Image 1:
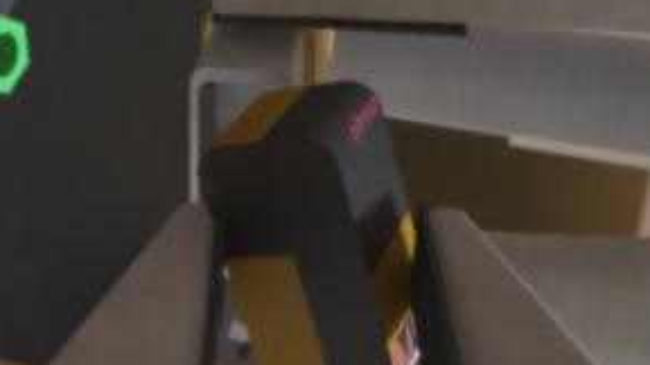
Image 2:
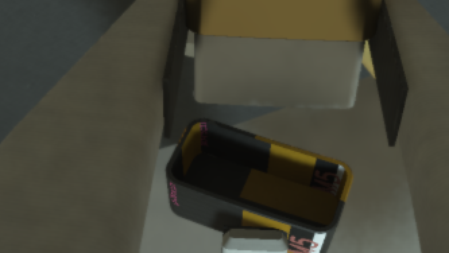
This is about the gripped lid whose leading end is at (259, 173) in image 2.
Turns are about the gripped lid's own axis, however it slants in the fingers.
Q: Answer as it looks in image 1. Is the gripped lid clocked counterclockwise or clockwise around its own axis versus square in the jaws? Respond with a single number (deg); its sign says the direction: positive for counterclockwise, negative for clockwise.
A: 18
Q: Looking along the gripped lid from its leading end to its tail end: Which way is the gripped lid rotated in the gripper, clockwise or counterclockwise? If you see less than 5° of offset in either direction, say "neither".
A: clockwise
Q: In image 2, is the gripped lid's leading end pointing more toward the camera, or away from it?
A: toward
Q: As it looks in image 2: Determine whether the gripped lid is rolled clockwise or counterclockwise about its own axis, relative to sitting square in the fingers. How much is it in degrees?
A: clockwise, 18°
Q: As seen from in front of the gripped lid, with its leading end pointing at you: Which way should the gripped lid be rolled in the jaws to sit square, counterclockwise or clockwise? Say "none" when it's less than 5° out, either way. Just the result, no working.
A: counterclockwise
